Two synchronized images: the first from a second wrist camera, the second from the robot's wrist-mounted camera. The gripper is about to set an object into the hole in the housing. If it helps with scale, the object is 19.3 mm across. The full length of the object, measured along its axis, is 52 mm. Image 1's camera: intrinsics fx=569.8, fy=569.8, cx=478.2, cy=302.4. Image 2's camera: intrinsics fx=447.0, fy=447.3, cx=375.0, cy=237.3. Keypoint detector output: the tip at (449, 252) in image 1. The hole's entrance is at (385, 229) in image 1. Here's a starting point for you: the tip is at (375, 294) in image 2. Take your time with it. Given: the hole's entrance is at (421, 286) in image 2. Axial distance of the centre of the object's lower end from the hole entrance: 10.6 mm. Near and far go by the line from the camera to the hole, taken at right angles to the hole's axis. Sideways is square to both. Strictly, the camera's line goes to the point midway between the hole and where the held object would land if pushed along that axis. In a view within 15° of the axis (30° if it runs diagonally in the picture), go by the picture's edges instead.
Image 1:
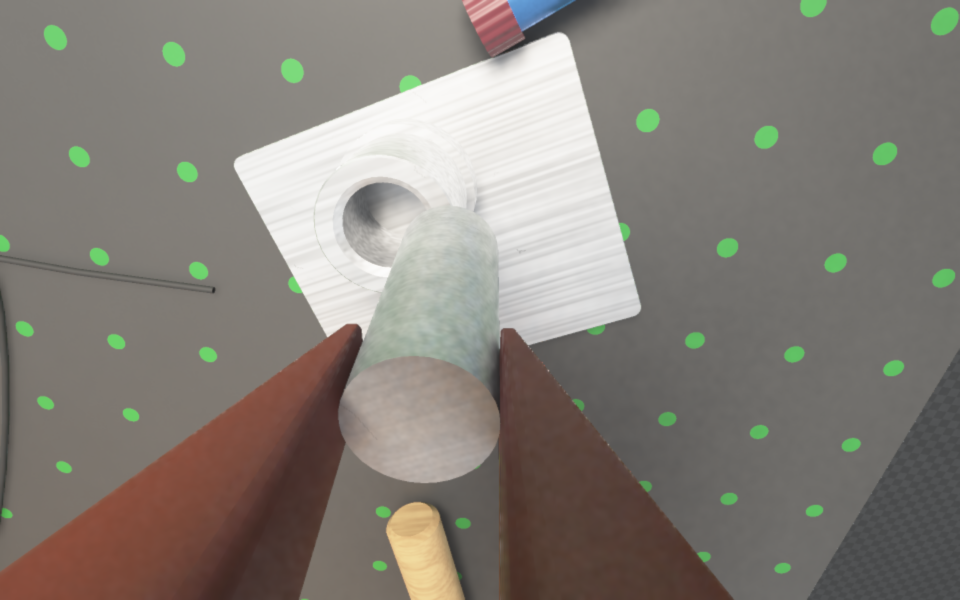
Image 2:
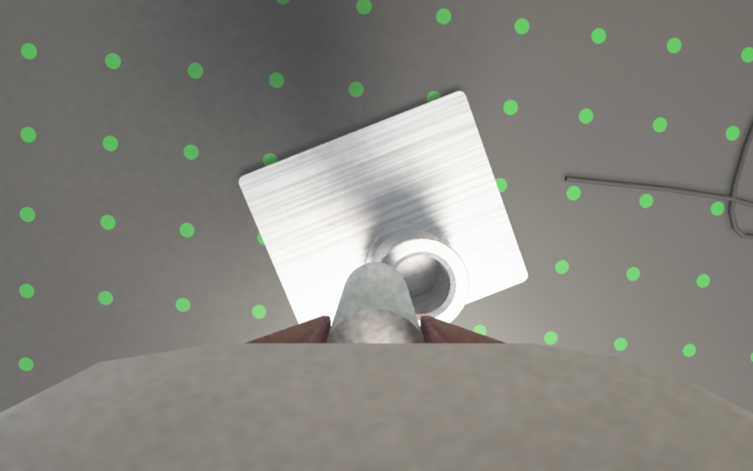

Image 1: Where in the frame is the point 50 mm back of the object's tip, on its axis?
(420, 414)

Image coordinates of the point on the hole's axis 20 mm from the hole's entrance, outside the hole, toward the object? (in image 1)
(362, 265)

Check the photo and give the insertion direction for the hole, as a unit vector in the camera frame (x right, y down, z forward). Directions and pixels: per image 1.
[0.06, -0.46, 0.89]

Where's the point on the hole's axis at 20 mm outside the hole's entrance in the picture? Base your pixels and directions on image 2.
(431, 303)

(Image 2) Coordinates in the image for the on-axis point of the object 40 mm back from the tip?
(375, 338)

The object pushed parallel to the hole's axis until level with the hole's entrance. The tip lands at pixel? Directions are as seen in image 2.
(374, 285)

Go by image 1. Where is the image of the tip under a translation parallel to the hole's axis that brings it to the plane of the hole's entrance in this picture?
(455, 233)

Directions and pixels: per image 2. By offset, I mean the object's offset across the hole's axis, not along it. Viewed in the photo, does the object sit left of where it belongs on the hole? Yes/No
Yes

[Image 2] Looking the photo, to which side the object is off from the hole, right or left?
Left

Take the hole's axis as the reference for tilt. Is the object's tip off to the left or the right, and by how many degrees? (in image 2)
The right, 2°

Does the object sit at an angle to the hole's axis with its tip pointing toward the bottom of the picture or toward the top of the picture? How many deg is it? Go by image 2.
Down, 1°

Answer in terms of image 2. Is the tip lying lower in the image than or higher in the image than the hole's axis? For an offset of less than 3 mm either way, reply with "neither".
neither
